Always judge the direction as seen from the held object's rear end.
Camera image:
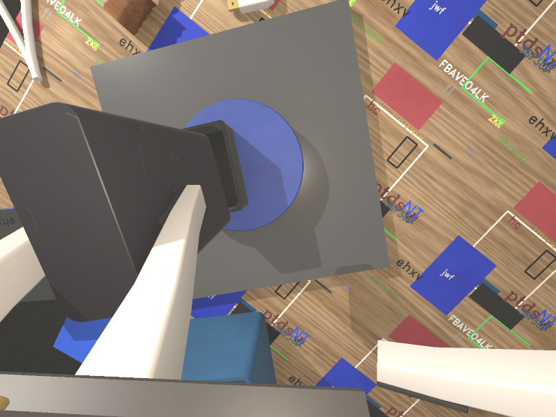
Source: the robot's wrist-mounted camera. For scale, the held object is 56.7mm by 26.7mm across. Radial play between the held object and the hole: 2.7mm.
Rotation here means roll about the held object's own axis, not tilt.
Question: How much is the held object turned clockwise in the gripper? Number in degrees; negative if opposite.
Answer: -13
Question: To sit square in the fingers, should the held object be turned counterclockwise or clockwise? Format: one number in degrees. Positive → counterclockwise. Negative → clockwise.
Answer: -13
